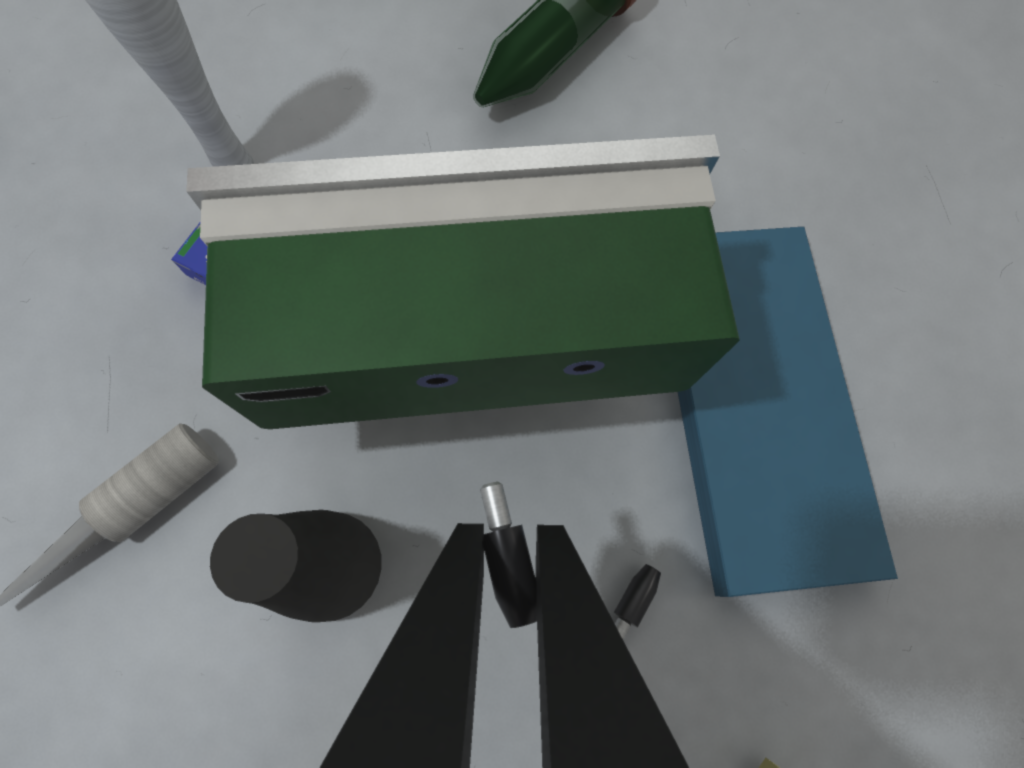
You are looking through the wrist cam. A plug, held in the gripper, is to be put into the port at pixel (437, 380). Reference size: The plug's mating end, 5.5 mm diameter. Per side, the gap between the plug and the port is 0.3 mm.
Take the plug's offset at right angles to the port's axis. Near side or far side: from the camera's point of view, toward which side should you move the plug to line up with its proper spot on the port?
Far side
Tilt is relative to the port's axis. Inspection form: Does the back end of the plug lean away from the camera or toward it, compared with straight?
The back end leans 3.0° away from the camera.
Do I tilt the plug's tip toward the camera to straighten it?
No.
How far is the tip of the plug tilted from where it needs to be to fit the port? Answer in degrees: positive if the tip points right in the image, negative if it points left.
-8.0°
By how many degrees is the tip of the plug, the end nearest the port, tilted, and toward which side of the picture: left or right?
8.0° to the left
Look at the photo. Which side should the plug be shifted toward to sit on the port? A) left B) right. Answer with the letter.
A
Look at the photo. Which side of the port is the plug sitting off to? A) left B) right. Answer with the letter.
B
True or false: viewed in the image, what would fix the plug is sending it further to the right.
False
